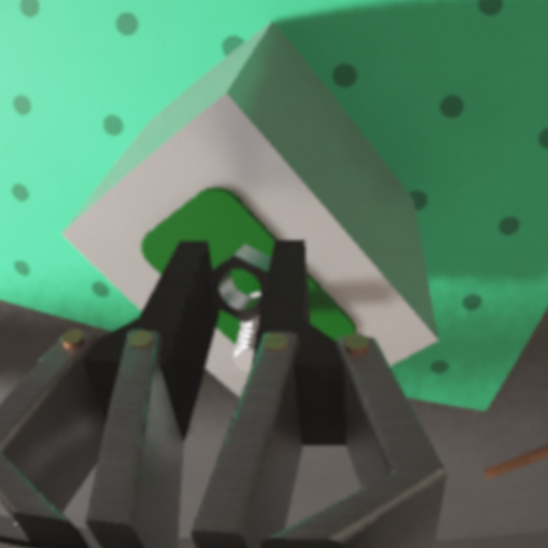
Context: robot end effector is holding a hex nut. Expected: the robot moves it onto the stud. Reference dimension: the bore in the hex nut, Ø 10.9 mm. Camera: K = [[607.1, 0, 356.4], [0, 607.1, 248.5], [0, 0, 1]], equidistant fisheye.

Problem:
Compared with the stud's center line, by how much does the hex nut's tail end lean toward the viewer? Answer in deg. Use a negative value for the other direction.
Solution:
11
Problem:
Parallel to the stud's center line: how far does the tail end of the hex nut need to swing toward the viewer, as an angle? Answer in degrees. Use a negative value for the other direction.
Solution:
-11
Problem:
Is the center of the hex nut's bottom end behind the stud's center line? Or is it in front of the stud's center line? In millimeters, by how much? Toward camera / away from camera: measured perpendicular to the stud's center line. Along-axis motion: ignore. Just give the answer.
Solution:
in front, 32.0 mm
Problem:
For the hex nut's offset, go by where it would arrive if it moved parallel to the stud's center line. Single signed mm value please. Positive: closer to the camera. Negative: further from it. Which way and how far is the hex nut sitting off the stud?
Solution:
32.0
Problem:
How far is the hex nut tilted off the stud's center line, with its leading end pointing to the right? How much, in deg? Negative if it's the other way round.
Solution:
12
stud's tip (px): (249, 361)
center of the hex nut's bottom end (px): (250, 277)
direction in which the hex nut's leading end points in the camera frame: [0.15, -0.32, 0.94]
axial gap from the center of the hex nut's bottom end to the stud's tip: 2.3 mm
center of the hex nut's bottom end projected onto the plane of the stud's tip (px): (251, 272)
